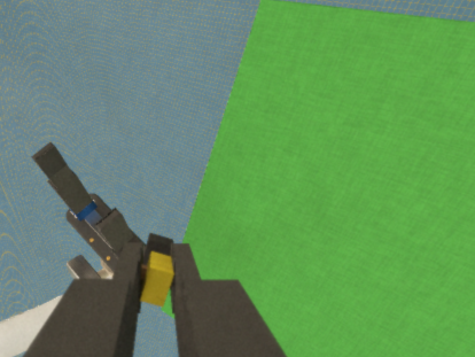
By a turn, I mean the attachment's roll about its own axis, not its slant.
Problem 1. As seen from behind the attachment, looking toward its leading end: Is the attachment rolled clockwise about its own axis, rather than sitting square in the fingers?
Yes
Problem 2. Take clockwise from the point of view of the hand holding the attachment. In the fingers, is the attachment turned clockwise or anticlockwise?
Clockwise
